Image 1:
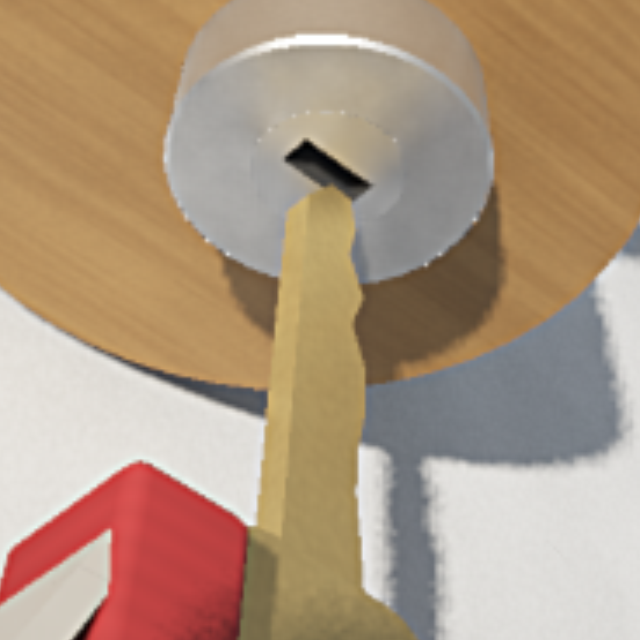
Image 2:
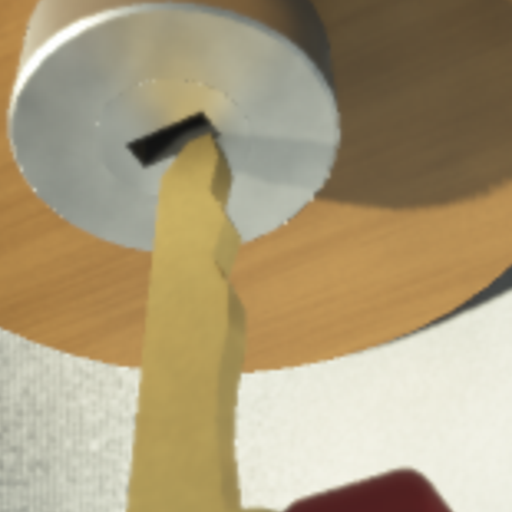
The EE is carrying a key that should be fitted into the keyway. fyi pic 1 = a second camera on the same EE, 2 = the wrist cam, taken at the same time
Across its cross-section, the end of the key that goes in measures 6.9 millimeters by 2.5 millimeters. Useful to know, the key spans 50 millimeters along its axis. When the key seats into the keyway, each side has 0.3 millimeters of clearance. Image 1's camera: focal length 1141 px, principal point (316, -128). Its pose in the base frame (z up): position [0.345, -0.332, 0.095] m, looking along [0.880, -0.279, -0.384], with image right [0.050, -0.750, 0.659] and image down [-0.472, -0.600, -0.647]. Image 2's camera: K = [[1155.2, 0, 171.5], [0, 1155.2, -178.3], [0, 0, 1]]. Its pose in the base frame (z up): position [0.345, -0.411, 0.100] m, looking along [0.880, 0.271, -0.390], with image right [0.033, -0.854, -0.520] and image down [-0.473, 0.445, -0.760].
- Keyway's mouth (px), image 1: (327, 172)
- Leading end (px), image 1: (330, 200)
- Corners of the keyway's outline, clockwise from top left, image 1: (281, 158), (306, 138), (373, 185), (348, 205)
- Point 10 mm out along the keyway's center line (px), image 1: (322, 266)
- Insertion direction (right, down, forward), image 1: [0.05, -0.47, 0.88]
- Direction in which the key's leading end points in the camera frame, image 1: [0.05, -0.44, 0.90]
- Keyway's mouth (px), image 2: (172, 139)
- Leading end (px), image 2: (207, 148)
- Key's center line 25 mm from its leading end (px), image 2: (191, 431)
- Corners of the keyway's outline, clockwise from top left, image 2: (124, 144), (202, 110), (221, 135), (144, 168)
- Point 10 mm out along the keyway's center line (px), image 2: (168, 236)
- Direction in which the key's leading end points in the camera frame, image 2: [0.07, -0.46, 0.88]
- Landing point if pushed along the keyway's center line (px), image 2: (207, 146)
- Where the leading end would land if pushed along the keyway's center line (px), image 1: (330, 198)
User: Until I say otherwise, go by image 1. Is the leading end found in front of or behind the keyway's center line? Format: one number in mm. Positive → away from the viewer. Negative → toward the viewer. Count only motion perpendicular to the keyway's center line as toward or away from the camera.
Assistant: 2.9
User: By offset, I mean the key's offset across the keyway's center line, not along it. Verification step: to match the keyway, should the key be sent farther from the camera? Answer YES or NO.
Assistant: NO
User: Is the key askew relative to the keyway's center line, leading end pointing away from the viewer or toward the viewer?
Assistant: Away
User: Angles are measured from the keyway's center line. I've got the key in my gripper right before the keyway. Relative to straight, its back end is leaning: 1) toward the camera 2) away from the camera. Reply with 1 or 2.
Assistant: 1
